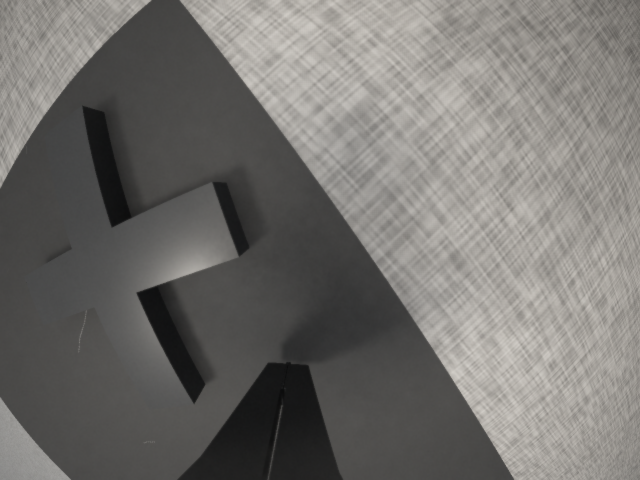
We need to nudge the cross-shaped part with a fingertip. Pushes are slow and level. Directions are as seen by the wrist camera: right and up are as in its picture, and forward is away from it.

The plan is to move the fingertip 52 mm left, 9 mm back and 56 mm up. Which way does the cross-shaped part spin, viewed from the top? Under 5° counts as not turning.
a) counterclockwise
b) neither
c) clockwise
a
